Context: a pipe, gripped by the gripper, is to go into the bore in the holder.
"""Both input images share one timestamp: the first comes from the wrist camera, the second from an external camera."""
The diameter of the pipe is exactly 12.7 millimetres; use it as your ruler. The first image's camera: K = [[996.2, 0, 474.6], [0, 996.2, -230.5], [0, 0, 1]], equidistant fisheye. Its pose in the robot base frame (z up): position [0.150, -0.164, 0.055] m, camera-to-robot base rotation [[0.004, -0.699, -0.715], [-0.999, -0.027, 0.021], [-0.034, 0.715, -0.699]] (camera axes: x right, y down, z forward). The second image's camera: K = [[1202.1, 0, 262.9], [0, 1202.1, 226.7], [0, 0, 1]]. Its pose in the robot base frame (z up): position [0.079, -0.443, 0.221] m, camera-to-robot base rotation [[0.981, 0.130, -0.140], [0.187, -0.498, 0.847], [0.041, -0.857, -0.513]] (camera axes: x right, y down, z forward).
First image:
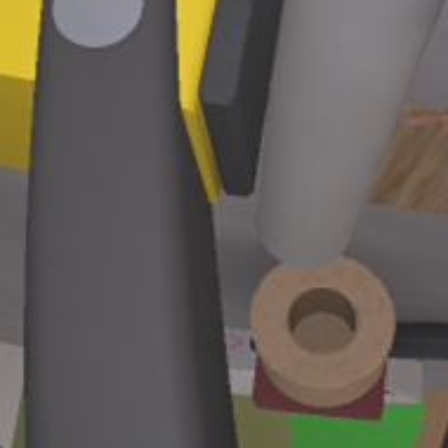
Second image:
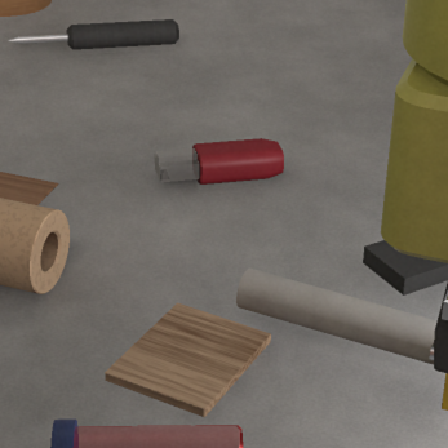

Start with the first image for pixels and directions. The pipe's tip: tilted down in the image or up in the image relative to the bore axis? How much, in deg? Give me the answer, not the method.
1° down

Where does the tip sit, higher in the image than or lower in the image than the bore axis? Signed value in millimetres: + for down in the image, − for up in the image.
1.1

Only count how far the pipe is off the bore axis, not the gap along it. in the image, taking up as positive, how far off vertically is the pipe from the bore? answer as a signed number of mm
-1.1 mm

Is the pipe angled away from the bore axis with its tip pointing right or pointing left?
Left

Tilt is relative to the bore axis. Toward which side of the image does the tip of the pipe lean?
Left

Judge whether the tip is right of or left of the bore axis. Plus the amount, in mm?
1.9 mm left

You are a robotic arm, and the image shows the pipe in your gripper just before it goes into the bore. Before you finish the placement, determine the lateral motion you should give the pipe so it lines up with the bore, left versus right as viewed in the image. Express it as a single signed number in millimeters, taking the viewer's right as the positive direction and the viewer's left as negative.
+1.9 mm
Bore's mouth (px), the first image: (322, 318)
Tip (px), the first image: (304, 222)
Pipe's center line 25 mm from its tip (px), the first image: (322, 153)
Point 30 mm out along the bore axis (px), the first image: (321, 280)
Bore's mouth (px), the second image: (51, 252)
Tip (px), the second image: (244, 287)
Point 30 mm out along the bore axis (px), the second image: (137, 271)
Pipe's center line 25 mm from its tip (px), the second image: (320, 309)
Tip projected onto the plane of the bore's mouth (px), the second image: (53, 246)
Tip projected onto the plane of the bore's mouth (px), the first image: (311, 323)

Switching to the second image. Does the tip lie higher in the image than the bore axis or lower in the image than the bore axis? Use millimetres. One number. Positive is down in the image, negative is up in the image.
-2.0

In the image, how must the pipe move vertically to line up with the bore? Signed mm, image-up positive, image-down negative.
-2.0 mm

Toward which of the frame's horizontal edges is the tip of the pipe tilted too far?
Toward the top edge
